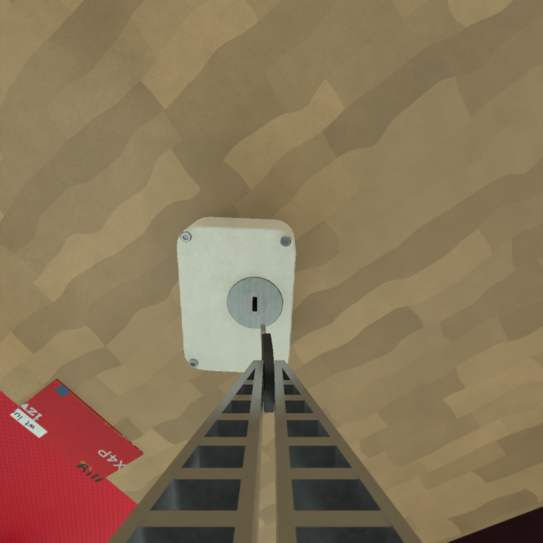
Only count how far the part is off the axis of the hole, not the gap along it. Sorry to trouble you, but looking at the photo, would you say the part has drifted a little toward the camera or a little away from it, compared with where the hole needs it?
toward

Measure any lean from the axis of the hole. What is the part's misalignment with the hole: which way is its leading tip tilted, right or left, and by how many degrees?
Left, 5.8 degrees

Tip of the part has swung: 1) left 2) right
1

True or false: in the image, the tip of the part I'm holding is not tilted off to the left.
False

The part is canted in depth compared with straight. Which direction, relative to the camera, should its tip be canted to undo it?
Toward the camera

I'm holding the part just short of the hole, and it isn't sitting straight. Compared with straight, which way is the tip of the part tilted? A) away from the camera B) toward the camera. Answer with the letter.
A

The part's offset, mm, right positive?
5.5 mm

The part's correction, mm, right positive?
-5.5 mm

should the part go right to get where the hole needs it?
no
